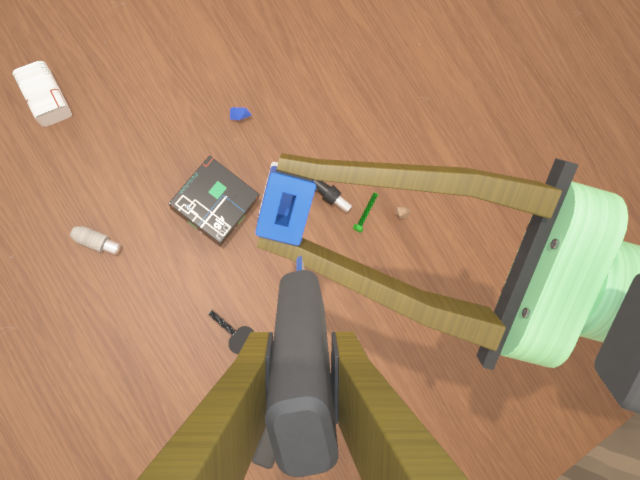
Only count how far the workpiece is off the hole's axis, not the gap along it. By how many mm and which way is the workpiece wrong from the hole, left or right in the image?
5.3 mm right
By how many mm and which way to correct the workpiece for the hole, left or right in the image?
5.3 mm left
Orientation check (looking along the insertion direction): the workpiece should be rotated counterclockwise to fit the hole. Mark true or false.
False
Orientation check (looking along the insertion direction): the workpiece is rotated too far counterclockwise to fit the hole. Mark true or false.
True
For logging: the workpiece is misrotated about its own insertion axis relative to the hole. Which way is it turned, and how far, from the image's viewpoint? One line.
counterclockwise 27 degrees
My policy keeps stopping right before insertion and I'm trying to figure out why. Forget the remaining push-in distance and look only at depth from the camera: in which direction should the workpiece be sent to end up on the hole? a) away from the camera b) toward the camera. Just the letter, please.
b
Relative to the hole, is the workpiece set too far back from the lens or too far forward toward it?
Too far back from the lens, 21.3 mm.
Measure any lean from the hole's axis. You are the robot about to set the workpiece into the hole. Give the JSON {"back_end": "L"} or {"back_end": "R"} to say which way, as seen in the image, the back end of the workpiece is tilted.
{"back_end": "L"}
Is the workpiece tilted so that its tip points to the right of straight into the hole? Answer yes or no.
yes
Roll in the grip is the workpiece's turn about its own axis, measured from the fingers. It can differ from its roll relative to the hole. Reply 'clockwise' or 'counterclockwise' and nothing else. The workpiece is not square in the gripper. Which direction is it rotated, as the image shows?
counterclockwise
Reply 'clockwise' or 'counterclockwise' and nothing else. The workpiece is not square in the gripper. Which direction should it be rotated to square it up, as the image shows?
clockwise
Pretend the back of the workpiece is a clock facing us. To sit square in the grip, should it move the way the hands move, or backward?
It should move the way the hands move, 12°.
